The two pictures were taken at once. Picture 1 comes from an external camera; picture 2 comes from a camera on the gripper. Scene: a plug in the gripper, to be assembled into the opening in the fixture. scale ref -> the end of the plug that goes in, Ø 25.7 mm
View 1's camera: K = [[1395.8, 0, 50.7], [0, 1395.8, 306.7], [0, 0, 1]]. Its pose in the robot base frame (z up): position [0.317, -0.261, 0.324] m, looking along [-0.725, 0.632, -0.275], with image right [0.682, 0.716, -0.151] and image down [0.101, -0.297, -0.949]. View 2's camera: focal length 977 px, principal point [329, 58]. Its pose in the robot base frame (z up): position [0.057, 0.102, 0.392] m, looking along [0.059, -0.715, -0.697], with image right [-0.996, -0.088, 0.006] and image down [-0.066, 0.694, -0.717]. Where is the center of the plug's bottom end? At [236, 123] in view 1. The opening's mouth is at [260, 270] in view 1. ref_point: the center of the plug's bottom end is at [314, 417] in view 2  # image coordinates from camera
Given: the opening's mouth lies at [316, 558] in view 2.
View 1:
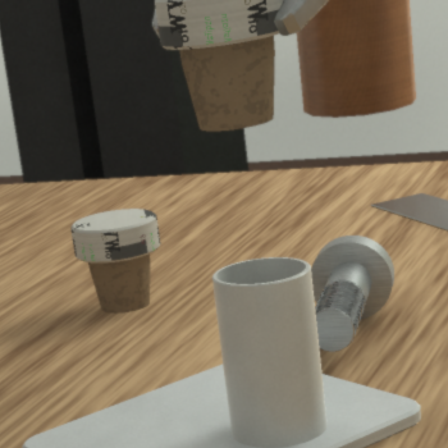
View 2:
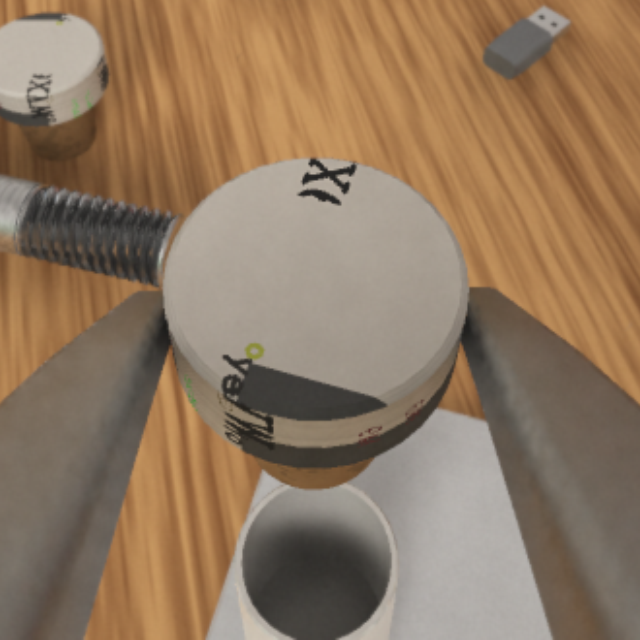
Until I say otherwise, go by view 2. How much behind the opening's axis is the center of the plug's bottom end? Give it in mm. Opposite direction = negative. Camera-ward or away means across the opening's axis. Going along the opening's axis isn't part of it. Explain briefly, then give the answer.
View 2: bottom at [314, 417], opening at [316, 558]
View 1: bottom at [236, 123], opening at [260, 270]
Let g be the gap along the axis, d the offset away from view 2's camera, and s the offset to the right in view 2
s ≈ -0.2 mm
In view 2 it looks 18.0 mm out along the axis: 0.32 g + 0.95 d = 18.0
In view 1 it looks 41.9 mm out along the axis: 0.96 g - 0.22 d + 0.15 s = 41.9
Solving: g = 44.6 mm, d = 3.9 mm
Answer: 3.9
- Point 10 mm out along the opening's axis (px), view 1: [257, 237]
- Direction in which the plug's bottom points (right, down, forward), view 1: [0.16, 0.95, 0.27]
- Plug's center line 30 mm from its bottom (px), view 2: [315, 304]
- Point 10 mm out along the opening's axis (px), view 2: [316, 536]
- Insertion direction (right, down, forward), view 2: [-0.01, 0.72, 0.70]
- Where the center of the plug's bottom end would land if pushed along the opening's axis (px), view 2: [315, 534]
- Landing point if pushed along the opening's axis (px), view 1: [254, 274]
